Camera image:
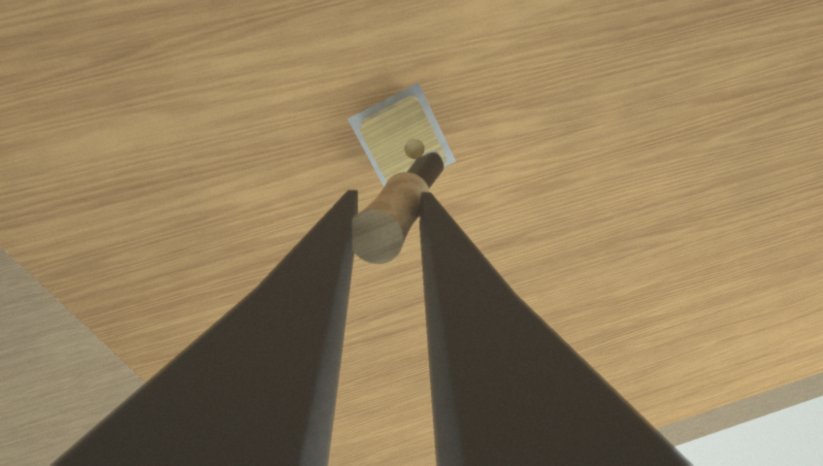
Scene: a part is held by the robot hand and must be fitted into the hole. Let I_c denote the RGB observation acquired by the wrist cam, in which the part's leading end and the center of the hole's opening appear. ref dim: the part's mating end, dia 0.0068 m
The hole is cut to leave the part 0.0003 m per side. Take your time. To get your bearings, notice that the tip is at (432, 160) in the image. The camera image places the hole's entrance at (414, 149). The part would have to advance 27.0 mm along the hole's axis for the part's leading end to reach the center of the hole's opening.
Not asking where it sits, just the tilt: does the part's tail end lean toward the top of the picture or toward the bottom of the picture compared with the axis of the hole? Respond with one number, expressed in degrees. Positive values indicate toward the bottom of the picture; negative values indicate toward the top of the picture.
0
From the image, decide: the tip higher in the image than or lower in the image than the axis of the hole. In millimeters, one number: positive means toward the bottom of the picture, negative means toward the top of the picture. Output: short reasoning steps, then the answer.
Tip at (432, 160), hole at (414, 149)
Gap along the axis ≈ 27.0 mm
Pushed straight in, it lands at (425, 141)
Its miss has a component of 7.2 px toward the top of the picture
Scale that way ≈ 2.72 px/mm
Offset = 7.2 / 2.72 = 2.6 mm
=> -2.6
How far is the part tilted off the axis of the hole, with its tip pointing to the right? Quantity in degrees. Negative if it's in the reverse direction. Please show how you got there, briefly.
Tip at (432, 160)
50 mm back along its center line: (394, 211)
If it were straight, that would be at (453, 214)
The difference has a component of 58.1 px to the left
At about 4.18 px/mm, that's 58.1 / 4.18 = 13.9 mm
Its tail end leans asin(13.9 / 50) = 16° that way, so its tip points to the right
=> 16
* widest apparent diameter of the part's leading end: 21 px
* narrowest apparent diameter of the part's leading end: 20 px
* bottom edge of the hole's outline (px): (414, 159)
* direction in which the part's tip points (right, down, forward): [0.22, -0.36, 0.91]
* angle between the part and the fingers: 14°
